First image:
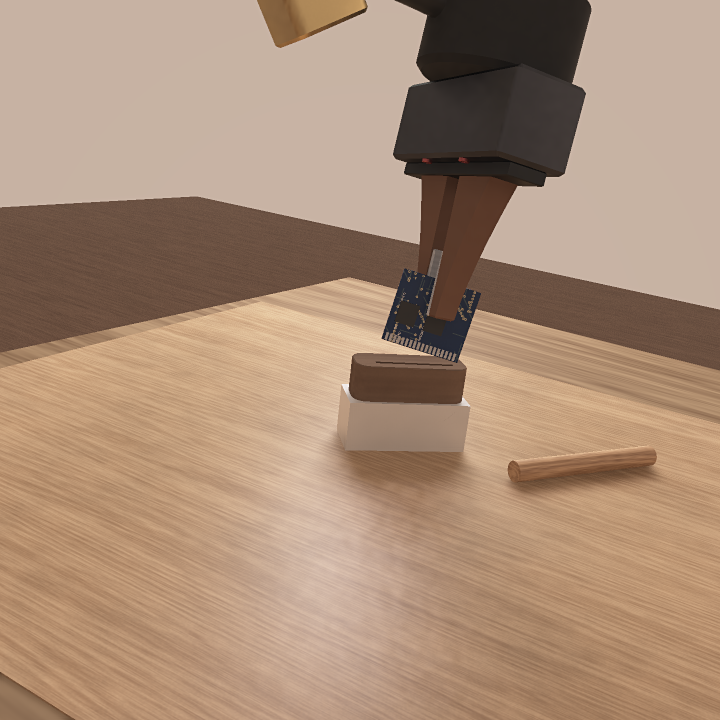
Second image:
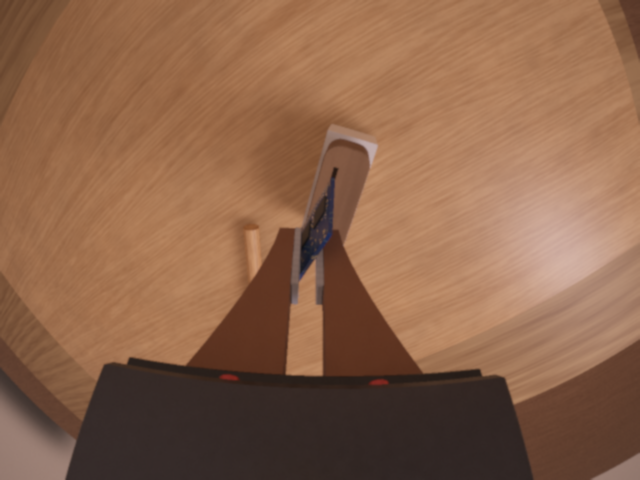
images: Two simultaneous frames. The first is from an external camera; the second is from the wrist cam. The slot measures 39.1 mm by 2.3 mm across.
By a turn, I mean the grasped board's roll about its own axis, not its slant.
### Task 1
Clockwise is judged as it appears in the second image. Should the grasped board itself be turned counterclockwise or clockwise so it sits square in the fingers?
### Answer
counterclockwise
